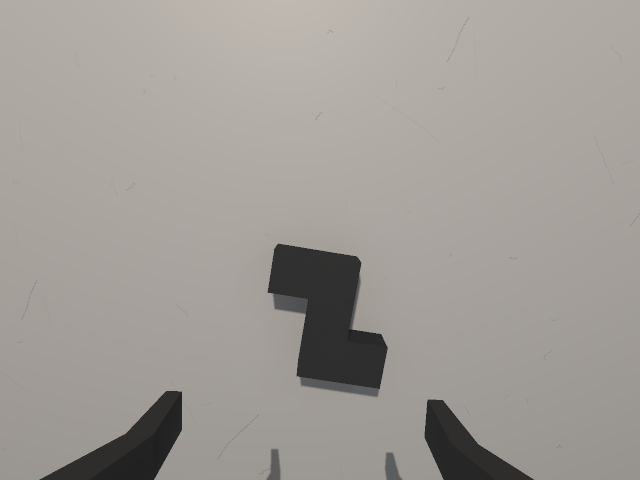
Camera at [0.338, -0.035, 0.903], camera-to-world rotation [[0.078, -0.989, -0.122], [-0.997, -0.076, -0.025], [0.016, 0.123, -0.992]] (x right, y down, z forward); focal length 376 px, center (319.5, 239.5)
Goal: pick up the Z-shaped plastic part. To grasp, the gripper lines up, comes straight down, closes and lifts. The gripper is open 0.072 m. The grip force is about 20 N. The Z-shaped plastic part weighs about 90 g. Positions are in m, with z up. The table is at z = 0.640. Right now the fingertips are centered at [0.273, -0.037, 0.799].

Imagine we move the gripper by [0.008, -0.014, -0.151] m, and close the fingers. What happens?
A finger hits the Z-shaped plastic part on the way in.

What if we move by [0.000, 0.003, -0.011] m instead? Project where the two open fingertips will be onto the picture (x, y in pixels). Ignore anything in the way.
[183, 390] and [405, 397]

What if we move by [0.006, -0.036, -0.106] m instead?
[309, 299] and [434, 304]
